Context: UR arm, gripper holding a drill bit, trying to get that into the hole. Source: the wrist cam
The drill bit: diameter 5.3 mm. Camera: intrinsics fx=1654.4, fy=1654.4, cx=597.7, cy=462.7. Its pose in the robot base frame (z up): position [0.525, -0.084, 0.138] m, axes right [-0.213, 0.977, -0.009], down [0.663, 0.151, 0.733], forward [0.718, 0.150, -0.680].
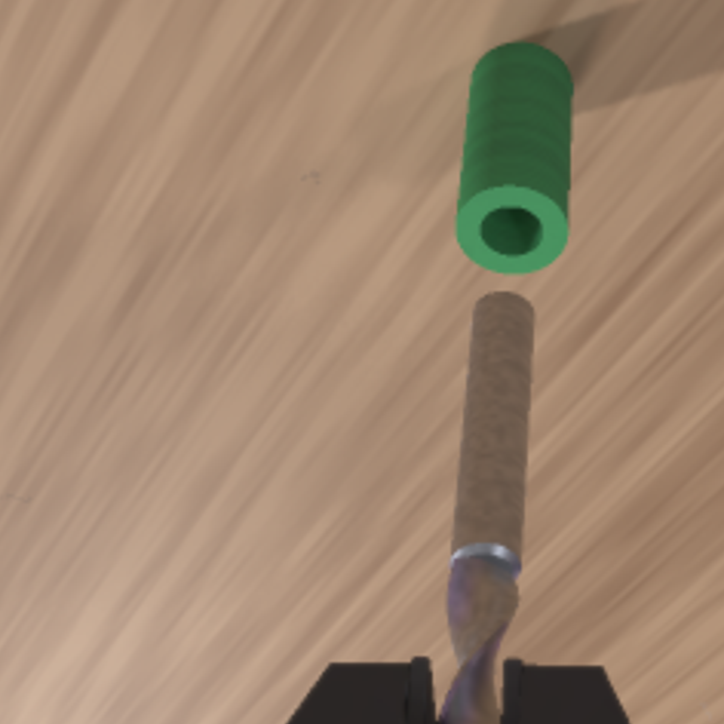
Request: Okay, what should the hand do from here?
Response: It's lined up and straight, so slide it straight in.
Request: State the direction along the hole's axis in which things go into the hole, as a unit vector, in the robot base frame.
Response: [0.00, 0.00, -1.00]
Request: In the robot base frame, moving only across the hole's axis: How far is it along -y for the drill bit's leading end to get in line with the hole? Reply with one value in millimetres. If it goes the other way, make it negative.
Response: -0.2
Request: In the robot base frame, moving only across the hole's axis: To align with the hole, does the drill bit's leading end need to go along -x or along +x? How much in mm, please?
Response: 0.0 mm
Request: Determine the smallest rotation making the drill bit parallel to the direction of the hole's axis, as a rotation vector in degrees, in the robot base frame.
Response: [0, 0, 0]
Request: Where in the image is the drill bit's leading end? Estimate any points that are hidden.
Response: (504, 310)
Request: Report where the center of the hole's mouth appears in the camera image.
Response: (511, 231)
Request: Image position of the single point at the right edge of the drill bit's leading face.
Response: (528, 312)
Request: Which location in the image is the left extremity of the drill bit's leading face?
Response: (479, 308)
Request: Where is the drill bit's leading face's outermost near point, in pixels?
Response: (505, 291)
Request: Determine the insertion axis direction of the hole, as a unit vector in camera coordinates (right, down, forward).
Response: [0.01, -0.73, 0.68]
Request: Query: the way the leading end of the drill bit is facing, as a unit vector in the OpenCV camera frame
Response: [0.01, -0.73, 0.68]
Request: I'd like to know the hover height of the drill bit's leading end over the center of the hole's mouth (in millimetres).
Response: 10.5 mm
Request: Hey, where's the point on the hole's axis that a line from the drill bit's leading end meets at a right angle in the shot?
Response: (506, 310)
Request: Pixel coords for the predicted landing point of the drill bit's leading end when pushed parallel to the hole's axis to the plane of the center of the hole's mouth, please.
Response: (509, 231)
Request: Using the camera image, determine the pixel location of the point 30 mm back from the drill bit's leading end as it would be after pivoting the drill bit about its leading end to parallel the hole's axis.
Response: (484, 588)
